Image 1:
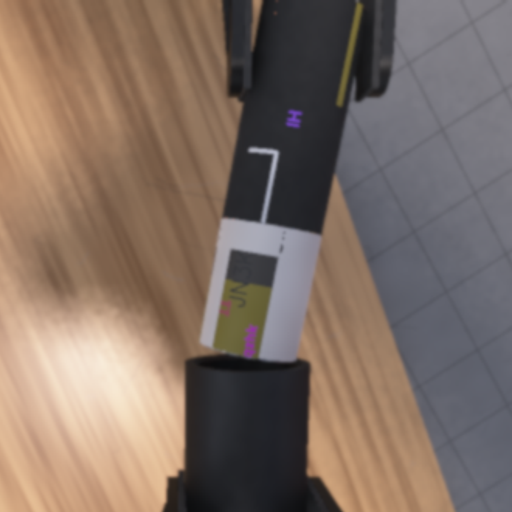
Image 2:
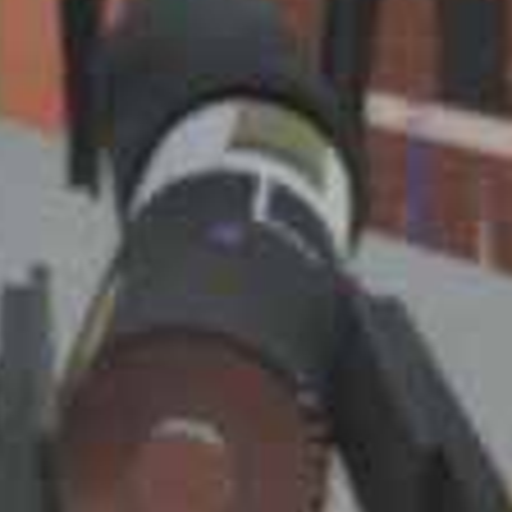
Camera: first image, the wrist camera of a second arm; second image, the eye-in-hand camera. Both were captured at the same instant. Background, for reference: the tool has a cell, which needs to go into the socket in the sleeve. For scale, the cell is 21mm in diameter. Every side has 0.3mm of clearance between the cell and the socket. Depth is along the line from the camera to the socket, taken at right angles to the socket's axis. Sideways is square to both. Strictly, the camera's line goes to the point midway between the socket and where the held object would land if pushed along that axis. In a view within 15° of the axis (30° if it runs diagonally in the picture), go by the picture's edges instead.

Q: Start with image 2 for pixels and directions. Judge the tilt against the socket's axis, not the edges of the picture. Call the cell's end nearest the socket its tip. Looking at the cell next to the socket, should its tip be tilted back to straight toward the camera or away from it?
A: Its tip should be tilted back toward the camera.

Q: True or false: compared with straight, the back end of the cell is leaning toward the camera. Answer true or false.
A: true

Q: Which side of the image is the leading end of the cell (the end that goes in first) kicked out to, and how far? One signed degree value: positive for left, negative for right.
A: -9°

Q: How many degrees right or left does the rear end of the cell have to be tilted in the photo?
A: 9° right.
